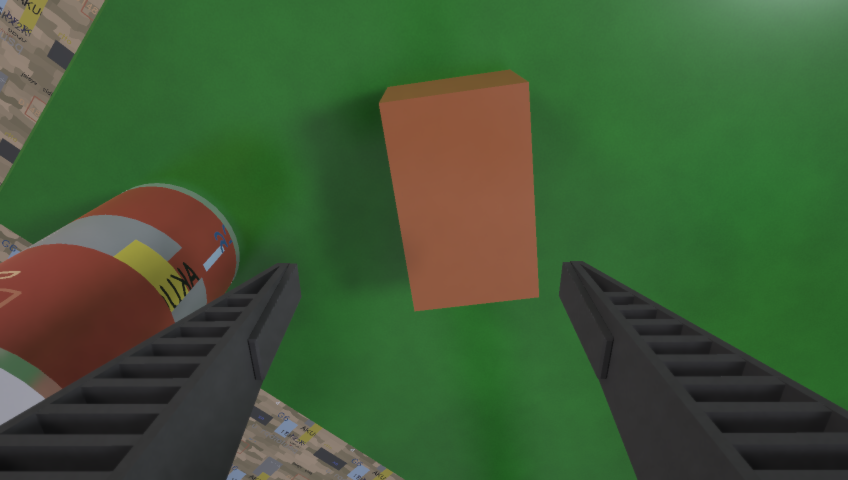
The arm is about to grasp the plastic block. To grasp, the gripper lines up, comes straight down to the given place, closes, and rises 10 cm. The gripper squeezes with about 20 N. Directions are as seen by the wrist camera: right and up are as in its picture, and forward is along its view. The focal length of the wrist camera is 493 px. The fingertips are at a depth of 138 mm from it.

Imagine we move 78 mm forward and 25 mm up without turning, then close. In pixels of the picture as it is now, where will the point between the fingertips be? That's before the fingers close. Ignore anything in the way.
(426, 207)

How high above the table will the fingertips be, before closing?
15 mm

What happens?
A finger hits the plastic block on the way in.
